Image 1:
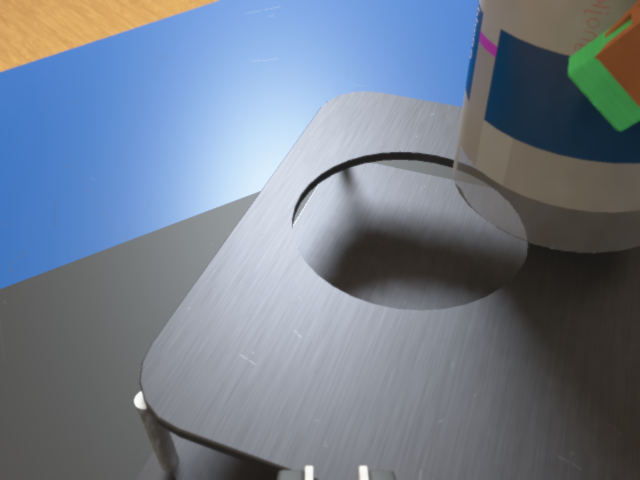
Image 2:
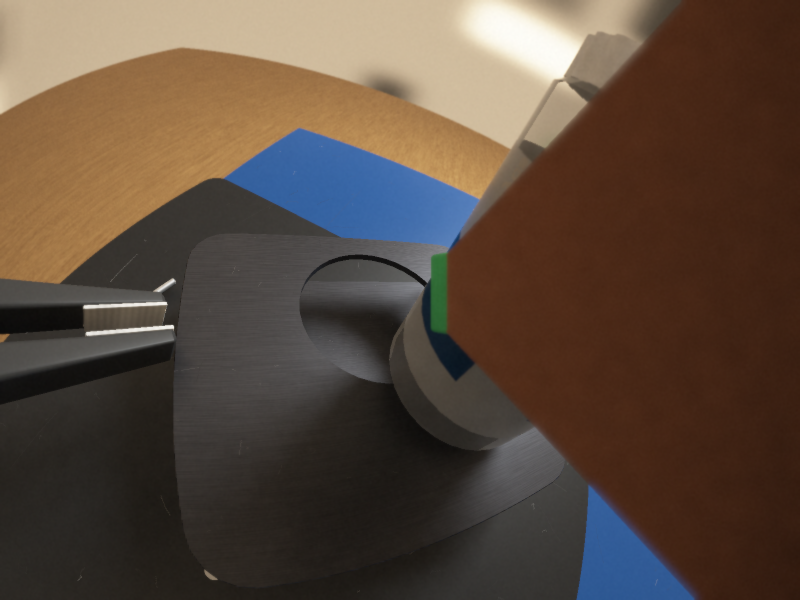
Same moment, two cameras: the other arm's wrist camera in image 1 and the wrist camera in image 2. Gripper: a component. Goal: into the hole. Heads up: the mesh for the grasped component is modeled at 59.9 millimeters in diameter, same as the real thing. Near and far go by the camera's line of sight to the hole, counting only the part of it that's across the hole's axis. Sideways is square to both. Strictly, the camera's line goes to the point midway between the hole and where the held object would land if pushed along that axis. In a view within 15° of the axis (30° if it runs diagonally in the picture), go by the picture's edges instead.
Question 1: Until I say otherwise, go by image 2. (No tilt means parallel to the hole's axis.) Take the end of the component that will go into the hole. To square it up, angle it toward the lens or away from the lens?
Away from the lens
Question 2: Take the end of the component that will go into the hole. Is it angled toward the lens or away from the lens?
Toward the lens
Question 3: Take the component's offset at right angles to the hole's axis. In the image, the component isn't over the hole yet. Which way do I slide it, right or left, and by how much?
Left, 41.7 mm
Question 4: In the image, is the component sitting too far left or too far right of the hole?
Right
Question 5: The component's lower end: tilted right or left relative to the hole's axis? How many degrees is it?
Left, 1°
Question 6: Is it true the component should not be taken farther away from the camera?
No
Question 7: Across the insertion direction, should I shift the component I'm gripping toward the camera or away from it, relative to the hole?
I should shift it away from the camera.
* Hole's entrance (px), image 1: (408, 220)
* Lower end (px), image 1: (559, 185)
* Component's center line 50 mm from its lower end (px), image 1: (611, 10)
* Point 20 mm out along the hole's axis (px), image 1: (415, 163)
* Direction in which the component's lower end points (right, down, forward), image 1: [0.01, 0.75, 0.66]
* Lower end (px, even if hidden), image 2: (462, 375)
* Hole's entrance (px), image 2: (379, 310)
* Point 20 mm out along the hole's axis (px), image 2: (396, 277)
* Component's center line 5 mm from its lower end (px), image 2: (469, 369)
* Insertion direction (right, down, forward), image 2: [-0.36, 0.64, 0.68]
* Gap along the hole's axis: 7.6 mm
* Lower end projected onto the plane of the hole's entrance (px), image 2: (453, 384)
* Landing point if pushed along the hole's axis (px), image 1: (552, 206)
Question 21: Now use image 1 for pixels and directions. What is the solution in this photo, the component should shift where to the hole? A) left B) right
A
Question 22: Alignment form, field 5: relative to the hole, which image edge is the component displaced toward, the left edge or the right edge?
Right edge
